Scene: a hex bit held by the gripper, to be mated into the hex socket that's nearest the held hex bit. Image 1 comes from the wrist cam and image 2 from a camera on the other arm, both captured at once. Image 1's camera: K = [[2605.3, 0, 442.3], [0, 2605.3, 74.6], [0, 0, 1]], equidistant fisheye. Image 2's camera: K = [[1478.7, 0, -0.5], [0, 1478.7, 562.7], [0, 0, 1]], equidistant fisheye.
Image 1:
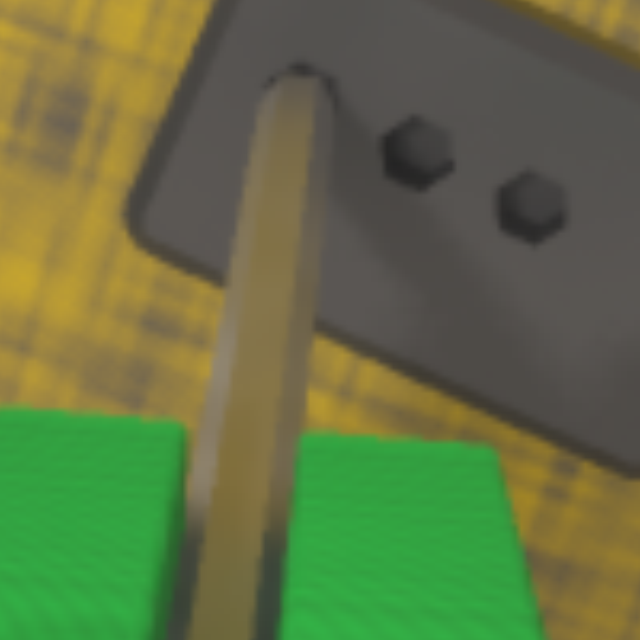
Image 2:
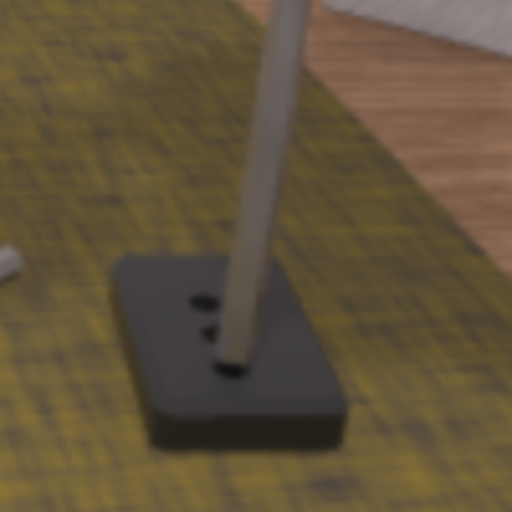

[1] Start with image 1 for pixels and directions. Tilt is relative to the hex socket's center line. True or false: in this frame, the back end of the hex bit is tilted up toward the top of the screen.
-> False
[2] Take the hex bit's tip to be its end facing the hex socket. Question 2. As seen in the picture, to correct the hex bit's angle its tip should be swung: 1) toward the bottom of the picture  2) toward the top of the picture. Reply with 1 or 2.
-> 1
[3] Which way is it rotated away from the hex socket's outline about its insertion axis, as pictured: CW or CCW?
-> CCW
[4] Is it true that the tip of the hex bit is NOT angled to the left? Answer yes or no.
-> no
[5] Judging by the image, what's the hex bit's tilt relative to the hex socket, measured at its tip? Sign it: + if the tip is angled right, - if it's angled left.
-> -6.0°
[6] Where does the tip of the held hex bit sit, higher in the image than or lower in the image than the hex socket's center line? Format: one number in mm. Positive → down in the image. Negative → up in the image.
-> 0.1
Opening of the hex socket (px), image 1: (302, 100)
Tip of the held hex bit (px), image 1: (298, 104)
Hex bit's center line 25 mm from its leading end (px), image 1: (279, 232)
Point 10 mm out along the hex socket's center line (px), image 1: (281, 128)
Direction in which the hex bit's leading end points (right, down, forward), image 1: [-0.01, -0.31, 0.95]
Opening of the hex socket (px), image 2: (231, 368)
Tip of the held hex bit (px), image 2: (233, 359)
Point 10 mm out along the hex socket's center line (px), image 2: (239, 307)
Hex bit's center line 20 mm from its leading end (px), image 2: (255, 226)
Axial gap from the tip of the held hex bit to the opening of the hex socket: 1.5 mm
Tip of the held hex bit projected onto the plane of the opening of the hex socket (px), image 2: (232, 368)
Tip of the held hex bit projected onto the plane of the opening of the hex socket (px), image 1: (301, 100)
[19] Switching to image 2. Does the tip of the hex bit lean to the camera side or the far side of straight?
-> It leans to the camera side, by 9.4°.
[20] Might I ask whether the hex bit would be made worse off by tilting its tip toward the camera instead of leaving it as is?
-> Yes
